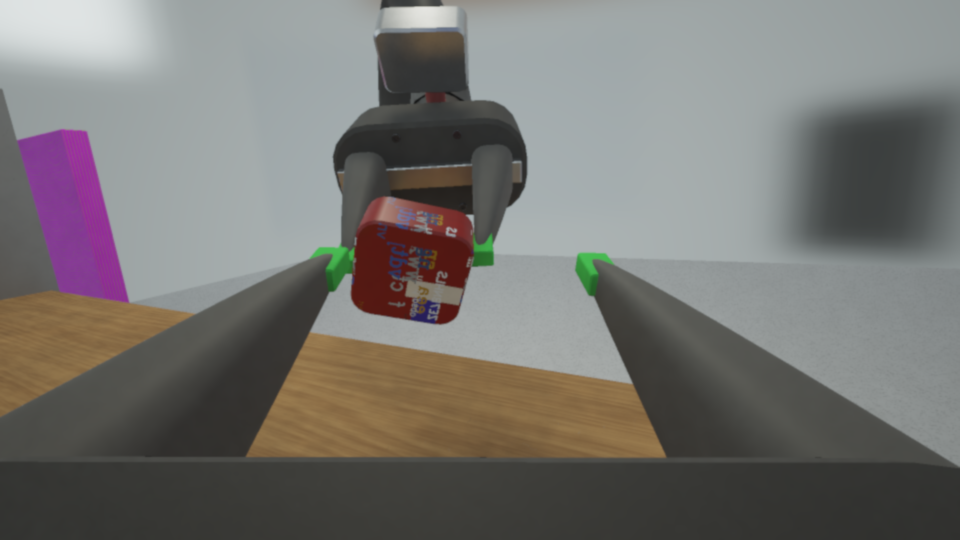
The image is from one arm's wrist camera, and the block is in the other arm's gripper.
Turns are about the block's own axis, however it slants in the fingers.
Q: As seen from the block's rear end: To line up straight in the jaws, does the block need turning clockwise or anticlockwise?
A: Clockwise
